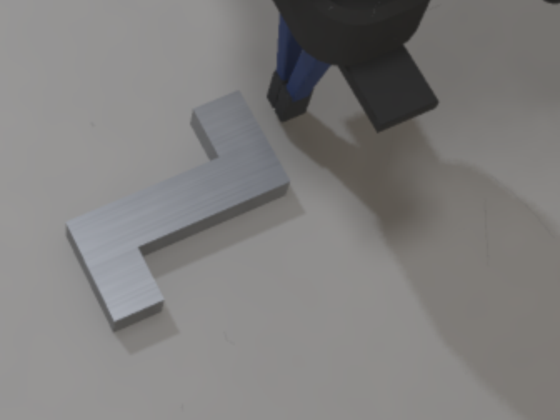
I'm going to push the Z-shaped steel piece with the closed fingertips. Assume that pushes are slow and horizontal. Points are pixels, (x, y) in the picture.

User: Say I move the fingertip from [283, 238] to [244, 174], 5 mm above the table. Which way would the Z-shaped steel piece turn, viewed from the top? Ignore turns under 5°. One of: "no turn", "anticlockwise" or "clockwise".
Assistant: anticlockwise
